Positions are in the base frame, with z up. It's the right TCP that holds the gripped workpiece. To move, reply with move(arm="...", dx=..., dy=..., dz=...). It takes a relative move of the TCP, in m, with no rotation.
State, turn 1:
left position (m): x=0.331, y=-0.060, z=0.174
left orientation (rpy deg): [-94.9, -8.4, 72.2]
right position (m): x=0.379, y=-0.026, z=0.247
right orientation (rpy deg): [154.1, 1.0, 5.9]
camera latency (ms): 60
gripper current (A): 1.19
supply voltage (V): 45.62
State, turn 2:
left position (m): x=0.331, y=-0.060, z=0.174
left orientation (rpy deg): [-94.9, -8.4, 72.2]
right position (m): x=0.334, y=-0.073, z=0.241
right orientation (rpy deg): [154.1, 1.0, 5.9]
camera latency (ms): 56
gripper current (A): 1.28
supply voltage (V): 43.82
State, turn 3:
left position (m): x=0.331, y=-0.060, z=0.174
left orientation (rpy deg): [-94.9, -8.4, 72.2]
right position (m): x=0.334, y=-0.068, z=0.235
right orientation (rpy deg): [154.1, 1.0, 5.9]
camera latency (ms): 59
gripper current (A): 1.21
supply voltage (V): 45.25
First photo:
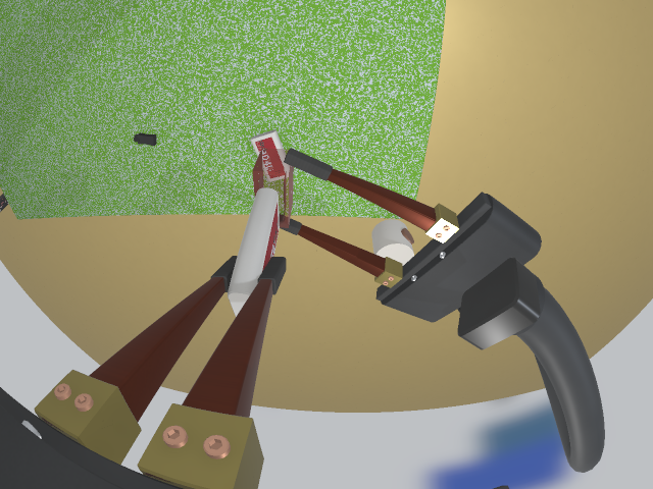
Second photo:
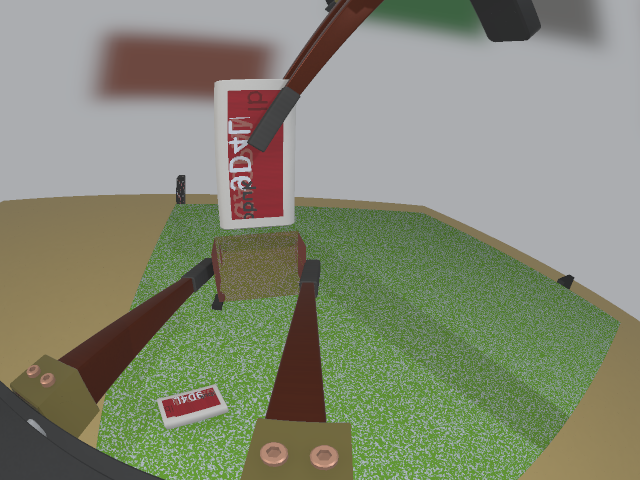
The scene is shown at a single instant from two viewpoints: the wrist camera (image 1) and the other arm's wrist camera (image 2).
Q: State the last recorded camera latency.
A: 59 ms

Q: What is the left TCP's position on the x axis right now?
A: 0.331 m
